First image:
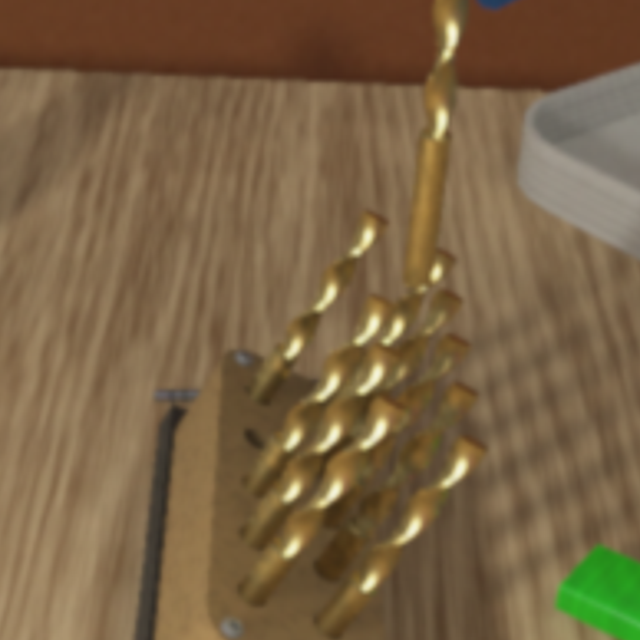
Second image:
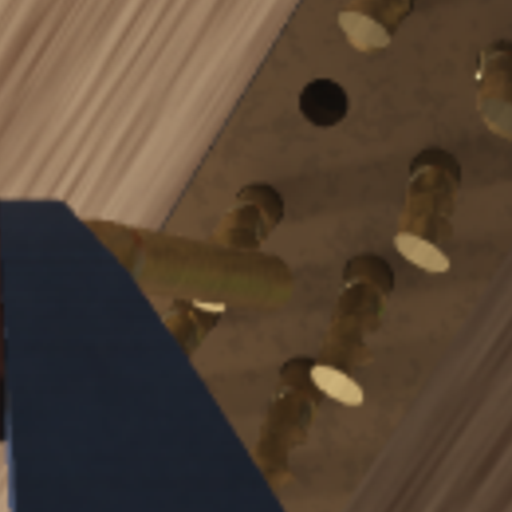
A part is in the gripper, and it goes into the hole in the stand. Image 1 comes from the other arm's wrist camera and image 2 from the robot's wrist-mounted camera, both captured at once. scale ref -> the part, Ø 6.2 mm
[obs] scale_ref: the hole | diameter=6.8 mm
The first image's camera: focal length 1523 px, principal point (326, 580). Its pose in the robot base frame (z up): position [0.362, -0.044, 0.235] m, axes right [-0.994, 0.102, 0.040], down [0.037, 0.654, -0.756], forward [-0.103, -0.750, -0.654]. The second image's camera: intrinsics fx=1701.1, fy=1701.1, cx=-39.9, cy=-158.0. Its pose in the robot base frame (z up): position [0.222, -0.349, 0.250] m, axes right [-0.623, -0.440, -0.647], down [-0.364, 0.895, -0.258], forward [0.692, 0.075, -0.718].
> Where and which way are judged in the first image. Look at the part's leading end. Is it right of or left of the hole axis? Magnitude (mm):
9 mm right

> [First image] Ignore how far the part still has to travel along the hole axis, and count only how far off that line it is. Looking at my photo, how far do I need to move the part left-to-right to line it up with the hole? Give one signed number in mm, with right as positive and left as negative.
-9 mm

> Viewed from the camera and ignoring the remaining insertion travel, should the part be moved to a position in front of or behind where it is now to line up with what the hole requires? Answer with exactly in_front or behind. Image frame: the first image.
behind

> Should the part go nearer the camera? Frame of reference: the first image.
No
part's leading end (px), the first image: (417, 283)
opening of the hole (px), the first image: (257, 439)
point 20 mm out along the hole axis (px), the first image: (301, 373)
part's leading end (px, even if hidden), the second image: (270, 283)
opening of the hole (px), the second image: (323, 102)
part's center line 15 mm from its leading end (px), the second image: (200, 271)
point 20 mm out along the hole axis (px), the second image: (309, 122)
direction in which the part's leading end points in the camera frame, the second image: [0.61, 0.28, 0.75]
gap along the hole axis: 56 mm
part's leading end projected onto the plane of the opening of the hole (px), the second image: (318, 192)
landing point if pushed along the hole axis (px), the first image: (279, 479)

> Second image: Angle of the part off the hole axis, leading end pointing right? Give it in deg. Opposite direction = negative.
21

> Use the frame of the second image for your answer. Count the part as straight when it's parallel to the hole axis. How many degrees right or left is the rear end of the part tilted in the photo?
21° left.
